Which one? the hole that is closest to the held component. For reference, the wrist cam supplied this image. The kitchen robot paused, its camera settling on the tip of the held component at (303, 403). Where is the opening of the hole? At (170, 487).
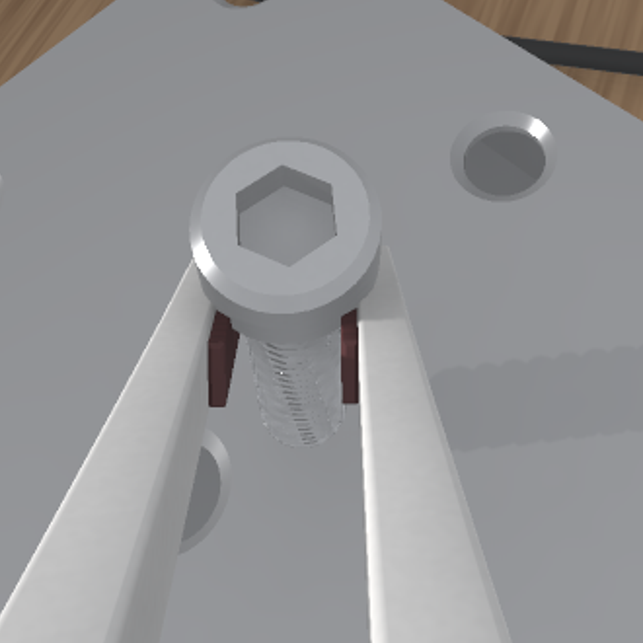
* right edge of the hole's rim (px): (217, 484)
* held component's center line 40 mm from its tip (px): (288, 243)
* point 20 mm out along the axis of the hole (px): (104, 421)
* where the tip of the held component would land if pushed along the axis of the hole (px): (320, 430)
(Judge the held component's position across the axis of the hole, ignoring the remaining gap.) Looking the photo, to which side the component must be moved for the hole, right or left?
Left
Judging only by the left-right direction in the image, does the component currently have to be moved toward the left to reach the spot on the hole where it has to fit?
Yes
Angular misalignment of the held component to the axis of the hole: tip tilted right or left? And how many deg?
left, 13 degrees
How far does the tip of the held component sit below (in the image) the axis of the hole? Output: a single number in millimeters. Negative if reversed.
-5.1
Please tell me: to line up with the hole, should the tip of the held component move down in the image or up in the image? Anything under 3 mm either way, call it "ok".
down
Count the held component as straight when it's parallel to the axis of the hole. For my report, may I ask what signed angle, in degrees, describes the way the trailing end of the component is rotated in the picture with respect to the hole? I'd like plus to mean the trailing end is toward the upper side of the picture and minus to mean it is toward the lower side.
-4°
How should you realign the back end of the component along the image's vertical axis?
Tilt it up
